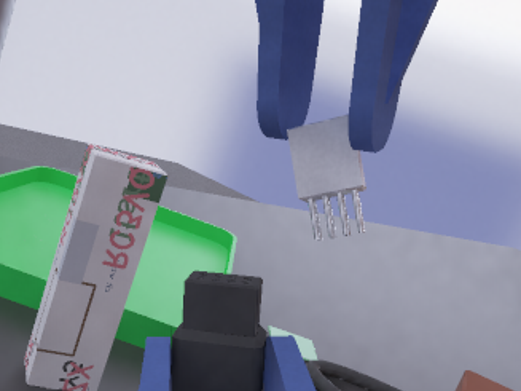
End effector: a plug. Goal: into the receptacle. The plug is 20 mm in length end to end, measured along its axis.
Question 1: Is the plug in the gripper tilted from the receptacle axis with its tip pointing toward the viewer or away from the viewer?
Toward
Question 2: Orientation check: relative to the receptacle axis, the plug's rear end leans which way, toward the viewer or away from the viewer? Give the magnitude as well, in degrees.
14° away
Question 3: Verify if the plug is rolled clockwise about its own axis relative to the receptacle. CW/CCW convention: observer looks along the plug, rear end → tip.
Yes
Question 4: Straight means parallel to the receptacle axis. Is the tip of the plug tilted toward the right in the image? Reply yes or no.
yes
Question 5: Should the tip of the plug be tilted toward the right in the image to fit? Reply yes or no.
no
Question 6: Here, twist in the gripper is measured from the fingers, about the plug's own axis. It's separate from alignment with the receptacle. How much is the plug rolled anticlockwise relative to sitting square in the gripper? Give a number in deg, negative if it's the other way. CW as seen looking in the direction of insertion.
+7
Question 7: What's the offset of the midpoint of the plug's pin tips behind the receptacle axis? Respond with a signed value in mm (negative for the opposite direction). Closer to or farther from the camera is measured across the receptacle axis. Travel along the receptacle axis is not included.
+11
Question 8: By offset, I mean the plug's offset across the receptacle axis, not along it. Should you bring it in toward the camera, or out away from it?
In toward the camera
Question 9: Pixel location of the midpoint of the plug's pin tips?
(339, 236)
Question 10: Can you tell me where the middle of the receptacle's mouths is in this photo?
(224, 278)
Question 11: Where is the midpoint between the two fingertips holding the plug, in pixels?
(323, 143)
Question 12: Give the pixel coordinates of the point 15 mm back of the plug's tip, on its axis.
(325, 153)
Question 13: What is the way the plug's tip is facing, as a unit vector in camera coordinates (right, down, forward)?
[0.15, 0.99, -0.06]
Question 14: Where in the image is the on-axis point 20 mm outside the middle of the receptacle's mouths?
(232, 156)
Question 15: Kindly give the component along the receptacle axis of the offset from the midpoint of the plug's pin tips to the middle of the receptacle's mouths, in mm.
7
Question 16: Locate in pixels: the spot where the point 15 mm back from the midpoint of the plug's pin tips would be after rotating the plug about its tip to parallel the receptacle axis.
(349, 150)
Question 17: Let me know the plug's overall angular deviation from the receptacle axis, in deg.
20
